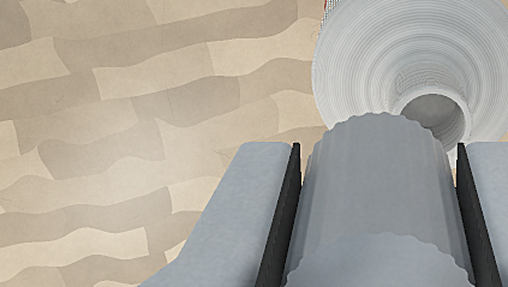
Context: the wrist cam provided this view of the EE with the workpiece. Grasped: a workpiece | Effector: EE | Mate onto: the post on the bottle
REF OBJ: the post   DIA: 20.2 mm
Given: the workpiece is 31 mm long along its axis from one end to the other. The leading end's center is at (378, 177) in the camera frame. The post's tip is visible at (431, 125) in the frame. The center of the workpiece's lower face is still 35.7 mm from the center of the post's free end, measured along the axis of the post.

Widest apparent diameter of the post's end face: 80 px
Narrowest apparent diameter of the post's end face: 72 px
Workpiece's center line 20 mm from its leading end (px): (378, 257)
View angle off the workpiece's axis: 34°
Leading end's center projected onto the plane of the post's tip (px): (375, 94)
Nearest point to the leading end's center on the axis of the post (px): (452, 216)
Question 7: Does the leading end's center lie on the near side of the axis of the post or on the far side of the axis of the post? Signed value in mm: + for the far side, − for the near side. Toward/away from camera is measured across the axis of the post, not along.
-9.8
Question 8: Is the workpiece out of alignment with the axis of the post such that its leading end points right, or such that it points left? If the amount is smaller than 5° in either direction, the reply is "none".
none
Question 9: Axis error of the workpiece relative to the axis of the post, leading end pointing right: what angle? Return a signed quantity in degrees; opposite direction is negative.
1
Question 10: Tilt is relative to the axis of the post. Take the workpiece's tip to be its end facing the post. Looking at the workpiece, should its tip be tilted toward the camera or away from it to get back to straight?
away
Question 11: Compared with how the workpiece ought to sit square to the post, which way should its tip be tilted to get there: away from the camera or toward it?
Away from the camera
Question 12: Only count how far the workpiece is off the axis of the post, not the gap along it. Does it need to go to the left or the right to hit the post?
right
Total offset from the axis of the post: 15.7 mm
